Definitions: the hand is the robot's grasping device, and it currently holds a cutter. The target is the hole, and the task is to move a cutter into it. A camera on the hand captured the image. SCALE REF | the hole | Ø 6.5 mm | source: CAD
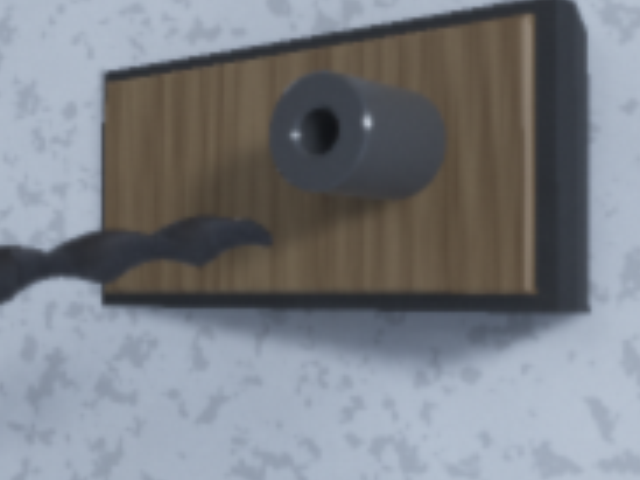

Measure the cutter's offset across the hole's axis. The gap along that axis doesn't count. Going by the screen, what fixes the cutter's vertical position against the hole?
Bring it higher

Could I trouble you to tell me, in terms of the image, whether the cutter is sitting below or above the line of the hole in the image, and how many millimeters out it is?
Below, 13.8 mm

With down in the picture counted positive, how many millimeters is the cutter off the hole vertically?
13.8 mm

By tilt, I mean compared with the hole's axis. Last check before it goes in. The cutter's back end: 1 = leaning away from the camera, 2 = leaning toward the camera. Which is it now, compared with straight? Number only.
1

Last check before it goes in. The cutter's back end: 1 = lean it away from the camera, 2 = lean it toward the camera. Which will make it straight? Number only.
2

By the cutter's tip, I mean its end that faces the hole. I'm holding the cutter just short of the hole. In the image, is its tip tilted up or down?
Up

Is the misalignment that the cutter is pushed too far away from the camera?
No

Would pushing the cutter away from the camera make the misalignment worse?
No
